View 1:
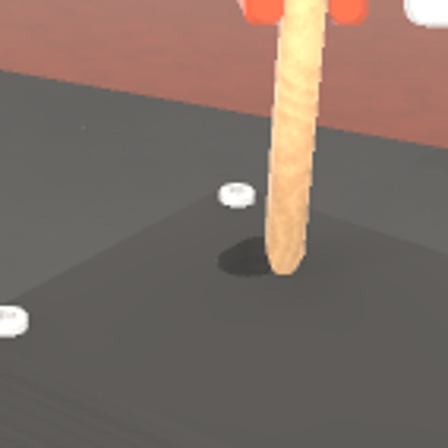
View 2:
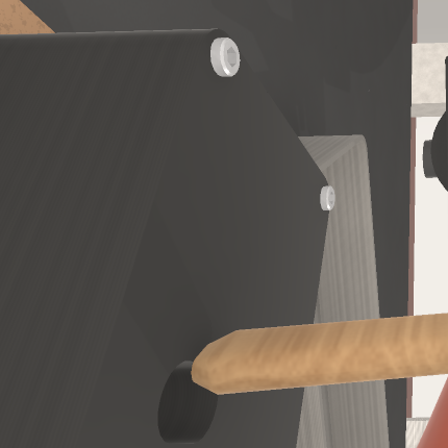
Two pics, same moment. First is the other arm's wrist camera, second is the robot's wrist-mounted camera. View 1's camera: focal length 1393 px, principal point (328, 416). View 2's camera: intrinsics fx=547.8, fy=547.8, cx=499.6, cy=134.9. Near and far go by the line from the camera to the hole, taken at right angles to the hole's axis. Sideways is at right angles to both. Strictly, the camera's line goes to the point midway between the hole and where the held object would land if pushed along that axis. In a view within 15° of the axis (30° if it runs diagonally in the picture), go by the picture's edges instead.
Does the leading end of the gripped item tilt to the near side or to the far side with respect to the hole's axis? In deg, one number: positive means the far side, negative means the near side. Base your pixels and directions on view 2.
-2

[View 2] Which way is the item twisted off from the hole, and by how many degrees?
Counterclockwise, 39°

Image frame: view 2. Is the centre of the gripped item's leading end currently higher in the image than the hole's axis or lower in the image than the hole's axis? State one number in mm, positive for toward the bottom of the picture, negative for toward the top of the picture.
-5.6

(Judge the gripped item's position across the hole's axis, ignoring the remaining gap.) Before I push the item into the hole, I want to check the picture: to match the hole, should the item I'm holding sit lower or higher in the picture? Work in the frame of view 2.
lower

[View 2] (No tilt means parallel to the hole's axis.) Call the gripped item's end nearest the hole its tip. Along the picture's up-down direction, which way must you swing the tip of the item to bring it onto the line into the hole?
Upward

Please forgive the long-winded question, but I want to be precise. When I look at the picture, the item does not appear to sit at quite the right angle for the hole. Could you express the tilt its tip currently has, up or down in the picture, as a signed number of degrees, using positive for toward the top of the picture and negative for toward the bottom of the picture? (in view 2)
-3°

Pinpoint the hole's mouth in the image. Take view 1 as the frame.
(256, 256)

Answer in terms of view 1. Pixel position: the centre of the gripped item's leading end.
(282, 263)

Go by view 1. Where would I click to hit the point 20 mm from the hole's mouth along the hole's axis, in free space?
(259, 149)

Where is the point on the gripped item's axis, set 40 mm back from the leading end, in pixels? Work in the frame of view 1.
(300, 45)

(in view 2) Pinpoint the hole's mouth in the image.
(191, 402)

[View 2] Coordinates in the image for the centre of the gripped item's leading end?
(202, 362)

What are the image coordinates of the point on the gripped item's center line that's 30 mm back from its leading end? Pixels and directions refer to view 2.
(394, 346)

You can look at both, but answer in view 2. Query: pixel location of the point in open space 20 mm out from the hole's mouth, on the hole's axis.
(321, 398)

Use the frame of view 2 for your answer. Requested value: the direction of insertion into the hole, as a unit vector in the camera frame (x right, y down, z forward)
[-1.00, 0.03, 0.00]

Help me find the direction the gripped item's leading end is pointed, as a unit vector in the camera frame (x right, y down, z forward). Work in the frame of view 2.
[-1.00, 0.06, -0.06]

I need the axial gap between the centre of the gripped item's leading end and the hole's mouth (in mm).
0.4 mm

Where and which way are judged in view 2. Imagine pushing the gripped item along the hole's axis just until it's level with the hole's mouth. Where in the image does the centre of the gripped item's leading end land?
(200, 363)

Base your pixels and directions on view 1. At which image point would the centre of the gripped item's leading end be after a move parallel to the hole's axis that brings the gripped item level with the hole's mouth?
(282, 265)
